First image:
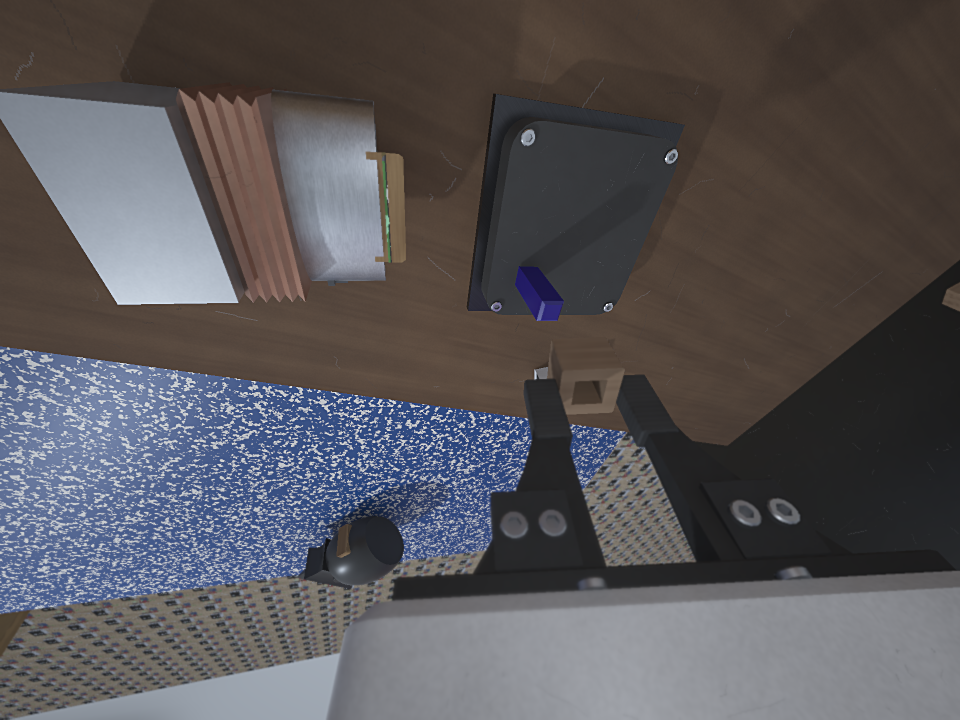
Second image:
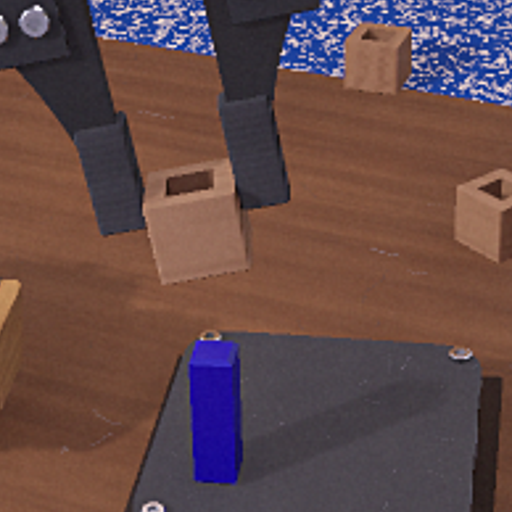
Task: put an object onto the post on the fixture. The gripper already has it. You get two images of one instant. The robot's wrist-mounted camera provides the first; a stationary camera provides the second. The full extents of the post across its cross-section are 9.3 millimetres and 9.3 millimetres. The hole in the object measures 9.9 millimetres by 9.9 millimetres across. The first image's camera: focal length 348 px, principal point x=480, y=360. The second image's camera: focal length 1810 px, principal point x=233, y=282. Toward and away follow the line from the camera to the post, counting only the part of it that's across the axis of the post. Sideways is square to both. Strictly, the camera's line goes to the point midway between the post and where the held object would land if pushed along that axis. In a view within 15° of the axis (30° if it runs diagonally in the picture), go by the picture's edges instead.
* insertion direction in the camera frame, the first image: [-0.21, -0.64, 0.74]
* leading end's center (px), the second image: x=208, y=257
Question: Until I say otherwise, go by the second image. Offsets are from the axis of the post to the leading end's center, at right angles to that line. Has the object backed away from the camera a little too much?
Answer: No
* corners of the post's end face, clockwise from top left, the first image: x=545, y=304, x=561, y=304, x=556, y=320, x=540, y=320
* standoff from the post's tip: 25 mm
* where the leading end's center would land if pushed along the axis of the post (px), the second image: x=212, y=359
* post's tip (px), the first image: x=551, y=312
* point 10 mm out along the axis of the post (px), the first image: x=560, y=326
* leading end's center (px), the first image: x=575, y=359
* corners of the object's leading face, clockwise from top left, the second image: x=165, y=246, x=252, y=230, x=252, y=269, x=161, y=286
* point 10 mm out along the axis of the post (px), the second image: x=212, y=310
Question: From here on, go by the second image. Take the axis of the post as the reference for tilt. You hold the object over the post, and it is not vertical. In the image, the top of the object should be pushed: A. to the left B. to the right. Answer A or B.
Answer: B
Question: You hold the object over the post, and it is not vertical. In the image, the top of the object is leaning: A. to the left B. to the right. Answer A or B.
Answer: A
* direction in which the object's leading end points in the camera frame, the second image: [0.21, 0.87, 0.44]
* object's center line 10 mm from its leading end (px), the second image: x=197, y=214
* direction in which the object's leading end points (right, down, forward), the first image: [-0.03, -0.60, 0.80]
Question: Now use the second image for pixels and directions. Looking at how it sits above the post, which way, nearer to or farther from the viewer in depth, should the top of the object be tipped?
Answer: Toward the viewer
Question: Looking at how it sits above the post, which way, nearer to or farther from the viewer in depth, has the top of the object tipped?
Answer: Away from the viewer
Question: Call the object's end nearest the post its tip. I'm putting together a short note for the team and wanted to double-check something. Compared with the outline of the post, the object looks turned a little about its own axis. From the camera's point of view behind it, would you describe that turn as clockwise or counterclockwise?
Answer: Counterclockwise
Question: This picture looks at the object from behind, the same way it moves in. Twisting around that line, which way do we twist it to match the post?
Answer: Clockwise.
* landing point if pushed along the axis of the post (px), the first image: x=549, y=320
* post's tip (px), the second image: x=213, y=349
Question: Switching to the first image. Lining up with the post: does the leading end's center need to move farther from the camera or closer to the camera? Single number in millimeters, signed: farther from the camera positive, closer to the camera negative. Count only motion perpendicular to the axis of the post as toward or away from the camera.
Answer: -3
